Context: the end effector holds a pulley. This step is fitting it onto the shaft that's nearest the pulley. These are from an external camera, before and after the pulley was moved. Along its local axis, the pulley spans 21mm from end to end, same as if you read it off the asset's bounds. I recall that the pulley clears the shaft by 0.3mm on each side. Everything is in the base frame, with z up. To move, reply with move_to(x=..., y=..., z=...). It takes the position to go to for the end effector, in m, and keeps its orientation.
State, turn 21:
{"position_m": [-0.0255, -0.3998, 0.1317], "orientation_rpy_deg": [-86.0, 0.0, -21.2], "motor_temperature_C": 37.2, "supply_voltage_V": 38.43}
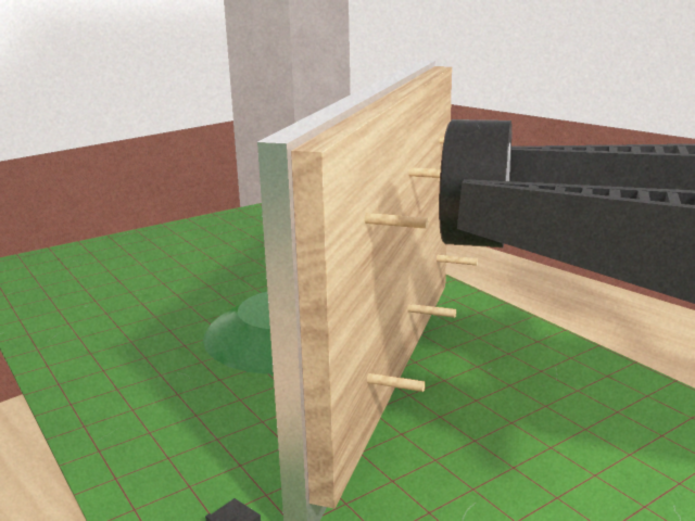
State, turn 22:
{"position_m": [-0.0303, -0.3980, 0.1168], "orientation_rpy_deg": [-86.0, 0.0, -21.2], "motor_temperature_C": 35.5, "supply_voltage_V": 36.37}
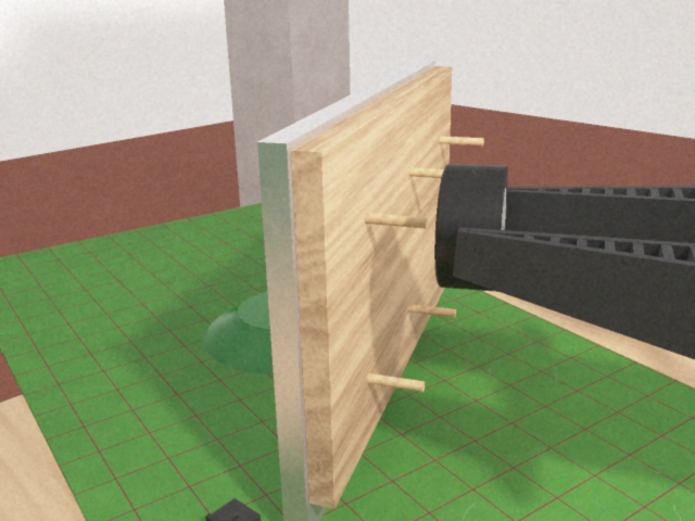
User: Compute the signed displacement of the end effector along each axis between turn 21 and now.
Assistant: [-0.0048, 0.0018, -0.0149]

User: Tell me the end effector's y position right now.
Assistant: -0.3980
